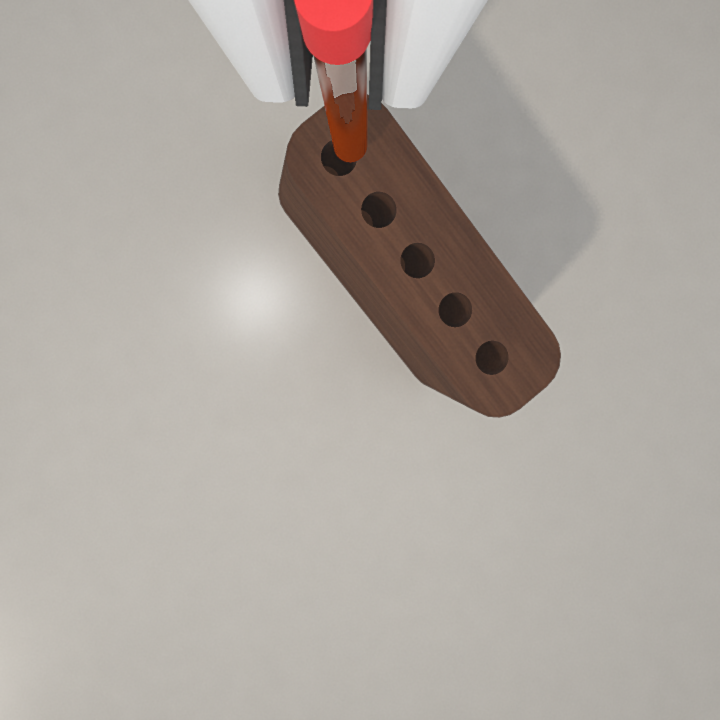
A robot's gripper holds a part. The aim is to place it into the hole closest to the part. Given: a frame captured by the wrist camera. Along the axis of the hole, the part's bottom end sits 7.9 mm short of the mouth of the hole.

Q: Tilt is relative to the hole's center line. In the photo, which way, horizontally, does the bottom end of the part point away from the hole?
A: Right
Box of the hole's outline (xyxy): [320, 138, 356, 176]
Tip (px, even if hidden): x=350, y=145
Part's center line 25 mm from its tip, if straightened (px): x=366, y=120
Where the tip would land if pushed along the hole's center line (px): x=346, y=152
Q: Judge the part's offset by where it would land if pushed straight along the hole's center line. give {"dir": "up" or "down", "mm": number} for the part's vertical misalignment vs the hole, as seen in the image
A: {"dir": "up", "mm": 1}
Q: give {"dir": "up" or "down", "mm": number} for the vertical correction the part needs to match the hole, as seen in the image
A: {"dir": "down", "mm": 1}
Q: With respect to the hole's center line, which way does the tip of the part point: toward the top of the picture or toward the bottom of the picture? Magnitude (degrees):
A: 1° down
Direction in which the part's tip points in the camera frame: [0.01, -0.07, 1.00]
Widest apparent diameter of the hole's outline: 37 px
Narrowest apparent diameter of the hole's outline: 36 px
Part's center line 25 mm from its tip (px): x=347, y=118
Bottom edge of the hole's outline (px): x=339, y=176
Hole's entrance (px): x=338, y=157
